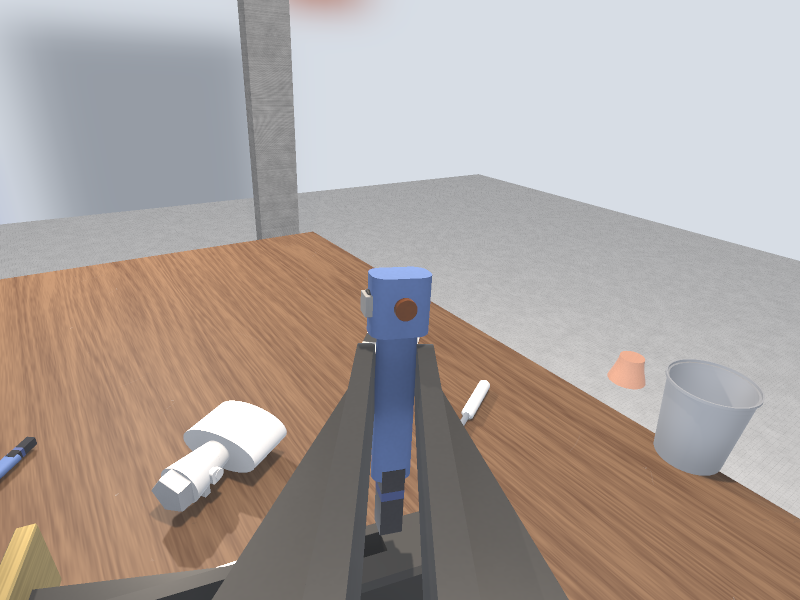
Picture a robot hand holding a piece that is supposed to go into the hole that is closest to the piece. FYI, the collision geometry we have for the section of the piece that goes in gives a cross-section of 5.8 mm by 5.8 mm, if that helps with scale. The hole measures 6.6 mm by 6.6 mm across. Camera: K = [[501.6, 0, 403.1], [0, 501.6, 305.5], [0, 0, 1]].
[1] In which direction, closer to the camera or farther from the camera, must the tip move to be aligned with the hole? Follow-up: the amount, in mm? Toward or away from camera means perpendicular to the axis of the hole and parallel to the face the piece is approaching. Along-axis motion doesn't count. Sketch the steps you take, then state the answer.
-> Tip at (387, 525), hole at (371, 544)
Gap along the axis ≈ 7.5 mm
Pushed straight in, it lands at (387, 547)
Its miss has a component of 3.4 px closer to the camera
Scale that way ≈ 3.06 px/mm
Offset = 3.4 / 3.06 = 1.1 mm
Answer: 1.1 mm farther
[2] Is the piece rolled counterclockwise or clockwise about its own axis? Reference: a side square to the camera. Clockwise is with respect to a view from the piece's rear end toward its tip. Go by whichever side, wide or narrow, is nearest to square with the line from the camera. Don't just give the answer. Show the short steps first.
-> Across its tip, its midline runs from (377, 527) to (398, 523)
Square to the camera, that would run from (376, 525) to (399, 526)
So it's rolled about 17° counterclockwise
Answer: Counterclockwise
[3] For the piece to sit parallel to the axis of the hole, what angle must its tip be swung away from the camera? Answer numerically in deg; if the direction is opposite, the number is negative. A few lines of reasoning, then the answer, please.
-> If it were straight, the piece would be seen about 44° from end-on
It's seen about 46° from end-on
Its rear end leans 46 - 44 = 2° farther from the camera, so its tip points closer to the camera
Answer: +2
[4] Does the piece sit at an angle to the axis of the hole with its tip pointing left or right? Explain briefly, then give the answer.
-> Tip at (387, 525)
50 mm back along its center line: (396, 351)
If it were straight, that would be at (390, 354)
The difference has a component of 5.9 px right
At about 4.45 px/mm, that's 5.9 / 4.45 = 1.3 mm
Its rear end leans asin(1.3 / 50) = 1° that way, so its tip points left
Answer: Left
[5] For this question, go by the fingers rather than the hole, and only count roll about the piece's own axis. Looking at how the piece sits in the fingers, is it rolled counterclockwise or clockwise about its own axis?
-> Counterclockwise
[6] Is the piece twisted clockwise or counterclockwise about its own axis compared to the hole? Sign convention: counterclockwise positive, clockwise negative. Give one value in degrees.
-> -4
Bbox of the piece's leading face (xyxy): [374, 515, 401, 536]
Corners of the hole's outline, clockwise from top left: (356, 538), (379, 531), (387, 550), (363, 557)
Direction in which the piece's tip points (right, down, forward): [-0.05, 0.94, 0.34]
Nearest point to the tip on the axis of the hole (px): (371, 522)
